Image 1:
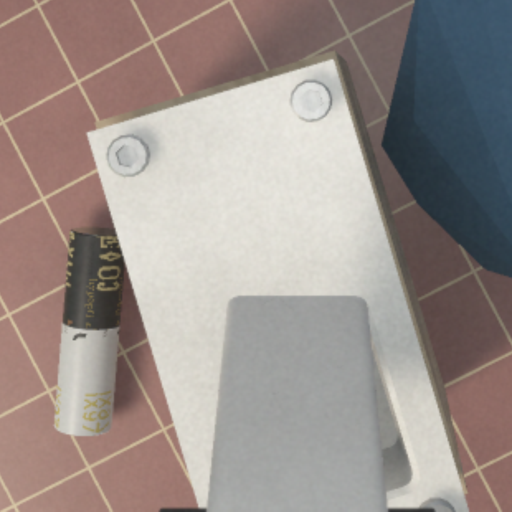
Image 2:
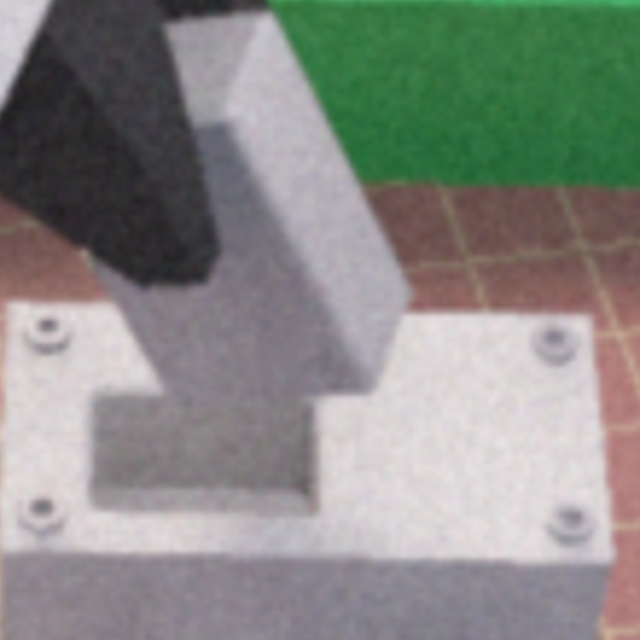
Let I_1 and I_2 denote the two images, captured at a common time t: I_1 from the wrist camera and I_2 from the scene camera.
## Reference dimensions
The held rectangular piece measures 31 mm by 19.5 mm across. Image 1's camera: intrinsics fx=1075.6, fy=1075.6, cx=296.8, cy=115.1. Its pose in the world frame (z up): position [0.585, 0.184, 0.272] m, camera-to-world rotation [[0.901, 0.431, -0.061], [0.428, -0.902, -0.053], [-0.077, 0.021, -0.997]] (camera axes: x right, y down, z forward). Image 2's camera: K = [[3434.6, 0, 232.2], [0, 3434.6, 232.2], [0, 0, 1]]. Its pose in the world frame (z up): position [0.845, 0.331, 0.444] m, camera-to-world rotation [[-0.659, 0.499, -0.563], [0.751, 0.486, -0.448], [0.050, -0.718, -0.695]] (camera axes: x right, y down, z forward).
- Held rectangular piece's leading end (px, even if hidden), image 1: [297, 379]
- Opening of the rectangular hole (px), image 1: [330, 410]
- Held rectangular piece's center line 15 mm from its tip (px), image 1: [297, 454]
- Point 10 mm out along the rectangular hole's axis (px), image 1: [334, 427]
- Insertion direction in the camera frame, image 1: [-0.02, 0.01, 1.00]
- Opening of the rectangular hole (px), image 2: [204, 451]
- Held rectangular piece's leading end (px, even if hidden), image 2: [292, 351]
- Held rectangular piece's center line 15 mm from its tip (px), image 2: [249, 273]
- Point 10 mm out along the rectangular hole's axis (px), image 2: [208, 406]
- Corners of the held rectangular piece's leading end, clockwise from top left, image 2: [214, 311], [406, 297], [373, 394], [178, 405]
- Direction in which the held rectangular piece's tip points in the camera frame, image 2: [0.38, 0.70, 0.61]
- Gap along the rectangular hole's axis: 19 mm
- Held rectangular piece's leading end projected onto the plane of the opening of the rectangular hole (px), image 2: [283, 436]
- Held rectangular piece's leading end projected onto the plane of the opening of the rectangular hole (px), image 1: [294, 352]
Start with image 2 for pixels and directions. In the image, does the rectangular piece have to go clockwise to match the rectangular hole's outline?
No.
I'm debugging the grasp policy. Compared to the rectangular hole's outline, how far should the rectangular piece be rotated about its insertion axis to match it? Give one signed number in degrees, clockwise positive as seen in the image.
-16°
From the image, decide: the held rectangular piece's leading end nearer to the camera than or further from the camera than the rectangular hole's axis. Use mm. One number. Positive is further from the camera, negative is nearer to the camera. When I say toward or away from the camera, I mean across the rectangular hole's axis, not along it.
4
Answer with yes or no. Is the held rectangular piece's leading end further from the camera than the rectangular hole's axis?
Yes
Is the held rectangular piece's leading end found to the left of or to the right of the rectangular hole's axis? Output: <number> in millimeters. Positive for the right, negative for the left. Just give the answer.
10
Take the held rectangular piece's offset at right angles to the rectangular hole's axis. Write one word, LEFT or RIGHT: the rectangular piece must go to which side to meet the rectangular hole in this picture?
LEFT
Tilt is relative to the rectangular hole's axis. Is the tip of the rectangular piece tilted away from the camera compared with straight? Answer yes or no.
no
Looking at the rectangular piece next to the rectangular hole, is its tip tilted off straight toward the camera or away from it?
Its tip is tilted off toward the camera.
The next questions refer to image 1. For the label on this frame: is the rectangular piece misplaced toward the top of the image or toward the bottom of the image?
Top
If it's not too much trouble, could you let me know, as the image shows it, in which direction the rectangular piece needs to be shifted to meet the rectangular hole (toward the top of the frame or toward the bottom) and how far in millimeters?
Toward the bottom of the frame, 9 mm
